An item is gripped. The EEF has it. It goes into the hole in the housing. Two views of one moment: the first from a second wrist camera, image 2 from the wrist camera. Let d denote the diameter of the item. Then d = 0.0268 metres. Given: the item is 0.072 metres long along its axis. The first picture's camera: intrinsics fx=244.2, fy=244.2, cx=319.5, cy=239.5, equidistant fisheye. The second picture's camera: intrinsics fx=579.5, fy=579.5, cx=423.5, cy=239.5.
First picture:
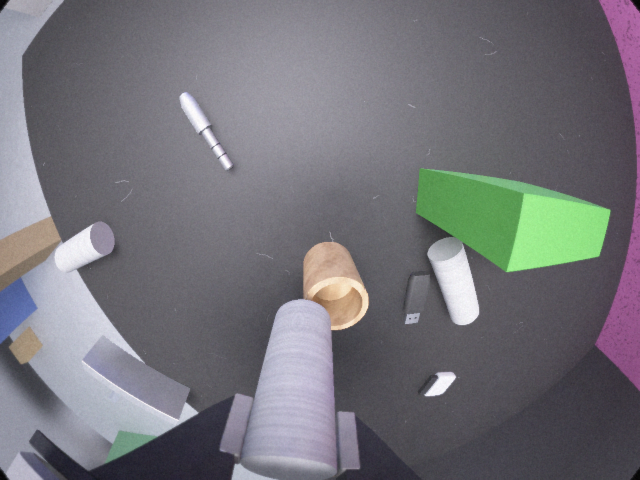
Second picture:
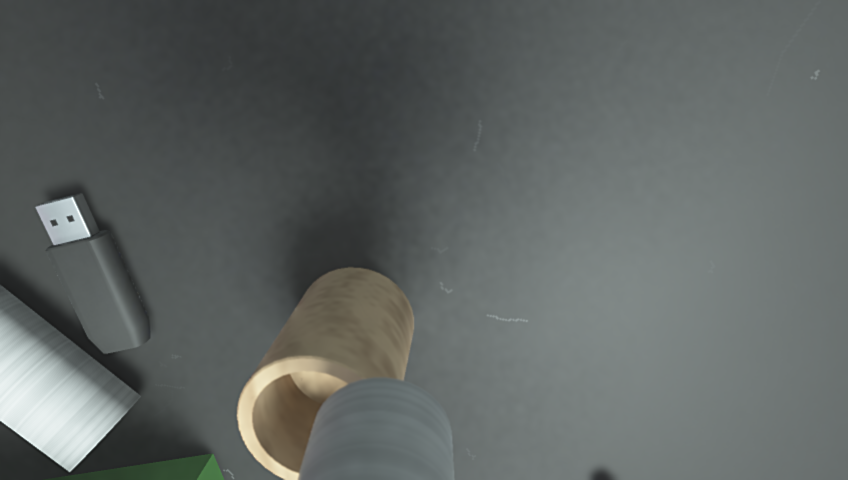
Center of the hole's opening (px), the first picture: (336, 305)
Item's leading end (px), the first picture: (302, 322)
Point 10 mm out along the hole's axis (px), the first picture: (339, 317)
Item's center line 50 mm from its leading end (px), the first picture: (293, 412)
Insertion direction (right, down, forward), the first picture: [-0.06, -0.35, 0.94]
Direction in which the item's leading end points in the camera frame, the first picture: [0.01, -0.33, 0.94]
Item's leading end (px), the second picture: (382, 437)
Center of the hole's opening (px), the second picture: (313, 426)
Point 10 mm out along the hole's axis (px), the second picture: (300, 457)
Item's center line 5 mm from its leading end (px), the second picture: (380, 454)
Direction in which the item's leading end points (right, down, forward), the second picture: [0.01, -0.33, 0.94]
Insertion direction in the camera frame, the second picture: [0.08, -0.33, 0.94]
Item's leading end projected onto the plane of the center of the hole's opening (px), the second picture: (389, 406)
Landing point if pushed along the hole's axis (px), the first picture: (302, 310)

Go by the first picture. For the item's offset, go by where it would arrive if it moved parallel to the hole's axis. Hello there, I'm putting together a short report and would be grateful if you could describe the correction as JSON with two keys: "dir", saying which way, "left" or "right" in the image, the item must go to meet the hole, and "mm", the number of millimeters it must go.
{"dir": "right", "mm": 18}

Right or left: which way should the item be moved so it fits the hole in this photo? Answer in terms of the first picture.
right

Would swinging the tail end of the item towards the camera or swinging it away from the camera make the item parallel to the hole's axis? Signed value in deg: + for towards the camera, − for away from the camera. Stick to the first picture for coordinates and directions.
-1

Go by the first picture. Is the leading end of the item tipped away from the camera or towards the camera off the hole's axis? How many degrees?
Away, 1°

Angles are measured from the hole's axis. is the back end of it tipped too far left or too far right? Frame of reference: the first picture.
left

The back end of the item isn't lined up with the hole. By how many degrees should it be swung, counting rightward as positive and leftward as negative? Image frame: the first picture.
+4°

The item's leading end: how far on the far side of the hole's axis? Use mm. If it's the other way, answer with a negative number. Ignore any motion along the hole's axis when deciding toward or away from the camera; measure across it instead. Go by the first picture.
0

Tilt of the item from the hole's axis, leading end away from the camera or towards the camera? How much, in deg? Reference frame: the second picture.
Away, 1°
